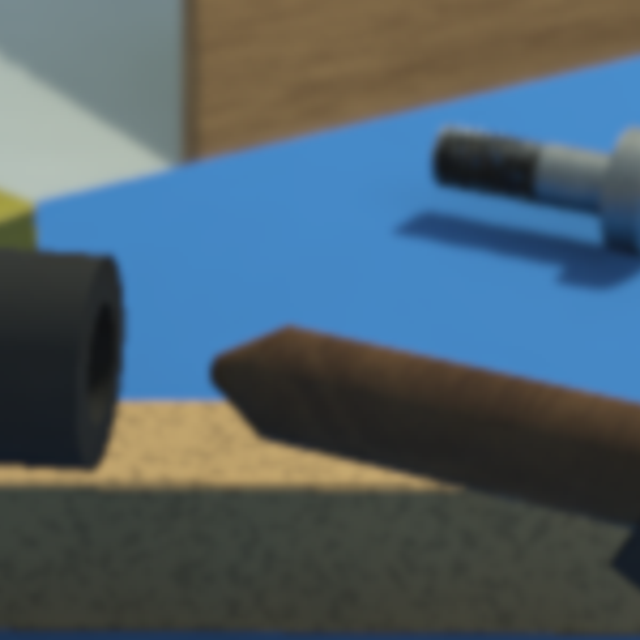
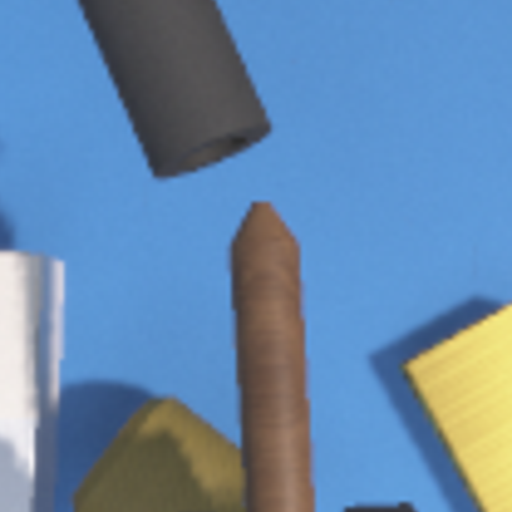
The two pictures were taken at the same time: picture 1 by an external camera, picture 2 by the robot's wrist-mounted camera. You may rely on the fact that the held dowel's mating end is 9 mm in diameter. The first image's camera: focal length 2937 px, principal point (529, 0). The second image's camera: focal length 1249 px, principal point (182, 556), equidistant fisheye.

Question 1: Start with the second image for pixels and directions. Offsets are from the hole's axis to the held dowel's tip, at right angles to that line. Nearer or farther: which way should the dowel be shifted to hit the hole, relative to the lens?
Nearer
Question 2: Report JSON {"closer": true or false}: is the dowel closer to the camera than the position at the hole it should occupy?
{"closer": false}
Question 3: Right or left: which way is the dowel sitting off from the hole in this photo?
right
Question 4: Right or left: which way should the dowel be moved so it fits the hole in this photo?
left
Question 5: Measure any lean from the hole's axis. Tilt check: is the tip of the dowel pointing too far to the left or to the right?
right
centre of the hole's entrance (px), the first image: (101, 362)
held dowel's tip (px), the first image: (216, 368)
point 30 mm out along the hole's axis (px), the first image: (495, 388)
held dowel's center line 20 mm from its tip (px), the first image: (452, 423)
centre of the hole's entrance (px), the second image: (213, 152)
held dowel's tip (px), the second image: (260, 203)
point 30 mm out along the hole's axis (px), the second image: (304, 368)
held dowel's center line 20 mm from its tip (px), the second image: (271, 357)
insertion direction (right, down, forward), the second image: [-0.38, -0.92, -0.10]
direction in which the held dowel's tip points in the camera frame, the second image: [-0.07, -0.99, -0.14]
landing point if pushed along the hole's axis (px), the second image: (235, 145)
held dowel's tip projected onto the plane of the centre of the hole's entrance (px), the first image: (110, 362)
